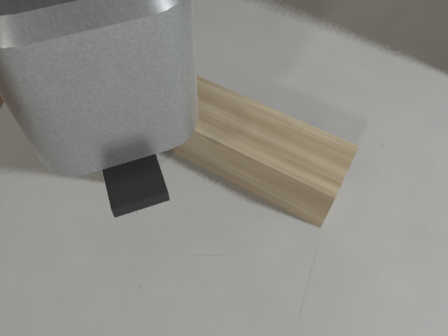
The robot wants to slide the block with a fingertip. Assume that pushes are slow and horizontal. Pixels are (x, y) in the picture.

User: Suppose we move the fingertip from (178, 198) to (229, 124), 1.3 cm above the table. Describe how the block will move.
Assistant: It slides, and turns clockwise by about 35° (seen from above).
